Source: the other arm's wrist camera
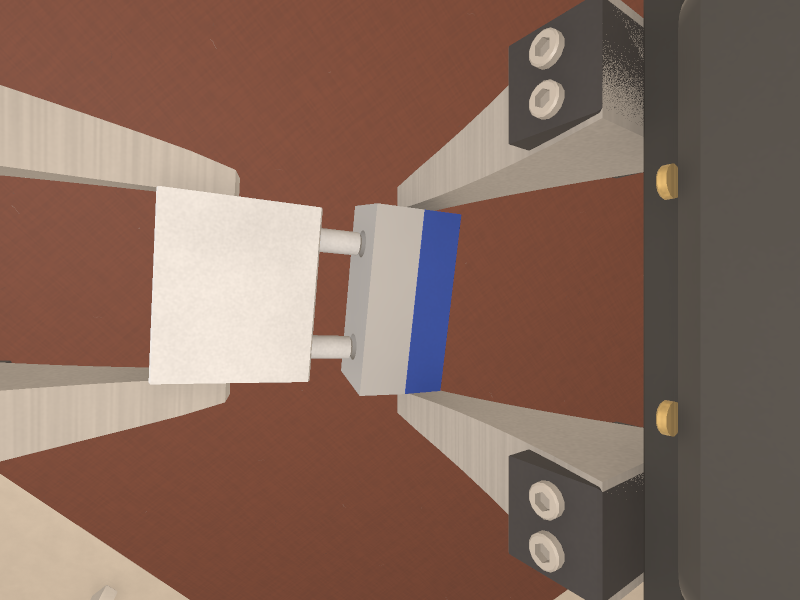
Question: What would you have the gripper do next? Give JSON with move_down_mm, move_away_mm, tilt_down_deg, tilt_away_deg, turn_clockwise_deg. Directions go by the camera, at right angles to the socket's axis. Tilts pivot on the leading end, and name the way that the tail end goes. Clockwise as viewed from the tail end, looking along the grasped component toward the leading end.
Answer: {"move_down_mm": -0.1, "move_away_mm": -0.5, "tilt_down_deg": 1, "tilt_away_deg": 0, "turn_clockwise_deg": 2}
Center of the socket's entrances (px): [357, 296]
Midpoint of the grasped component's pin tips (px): [354, 296]
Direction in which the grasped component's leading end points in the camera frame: [0.93, 0.05, 0.37]

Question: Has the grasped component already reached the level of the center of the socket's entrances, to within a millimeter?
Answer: Yes
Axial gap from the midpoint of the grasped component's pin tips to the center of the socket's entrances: 0.6 mm
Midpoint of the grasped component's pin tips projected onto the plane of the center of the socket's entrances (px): [356, 296]
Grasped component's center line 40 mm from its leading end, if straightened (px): [197, 288]
